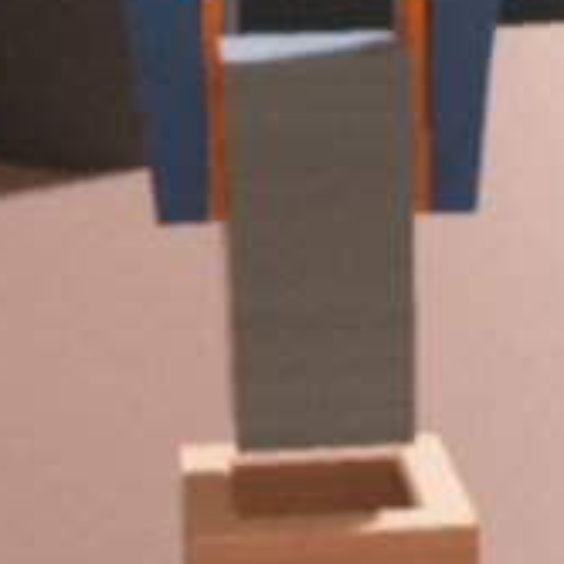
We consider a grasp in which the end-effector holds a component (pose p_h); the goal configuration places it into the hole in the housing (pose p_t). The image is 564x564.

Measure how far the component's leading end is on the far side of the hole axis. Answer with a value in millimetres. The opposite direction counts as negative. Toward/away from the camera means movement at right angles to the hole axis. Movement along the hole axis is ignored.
0.1
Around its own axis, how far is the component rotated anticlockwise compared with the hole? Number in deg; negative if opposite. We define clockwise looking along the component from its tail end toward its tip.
0.0
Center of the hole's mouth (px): [320, 482]
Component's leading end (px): [318, 422]
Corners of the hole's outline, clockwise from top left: [227, 459], [395, 450], [419, 507], [237, 517]
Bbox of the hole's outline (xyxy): [227, 450, 419, 517]
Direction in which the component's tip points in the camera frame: [0.02, 0.96, 0.29]
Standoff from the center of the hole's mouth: 9.5 mm
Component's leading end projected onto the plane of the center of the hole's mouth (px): [319, 482]
